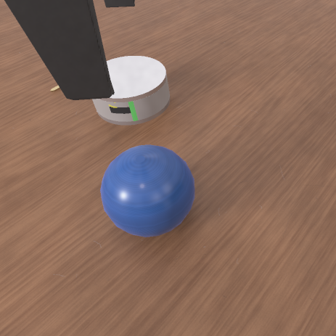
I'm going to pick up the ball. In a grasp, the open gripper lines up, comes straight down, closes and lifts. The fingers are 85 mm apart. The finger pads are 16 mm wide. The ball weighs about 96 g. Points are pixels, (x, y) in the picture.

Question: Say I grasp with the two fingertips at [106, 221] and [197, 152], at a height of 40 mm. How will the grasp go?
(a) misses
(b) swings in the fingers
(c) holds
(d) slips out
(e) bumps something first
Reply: c
